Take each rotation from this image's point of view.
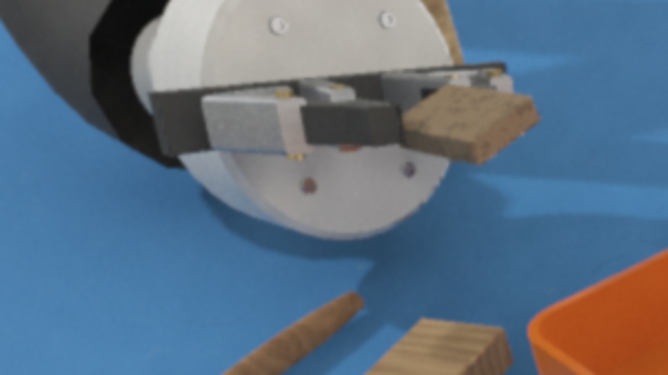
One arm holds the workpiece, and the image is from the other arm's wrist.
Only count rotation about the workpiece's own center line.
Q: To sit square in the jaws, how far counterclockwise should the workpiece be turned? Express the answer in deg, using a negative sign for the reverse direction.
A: -23.7
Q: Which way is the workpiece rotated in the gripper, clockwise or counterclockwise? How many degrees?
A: 23.7° counterclockwise
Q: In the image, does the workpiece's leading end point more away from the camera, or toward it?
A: Toward
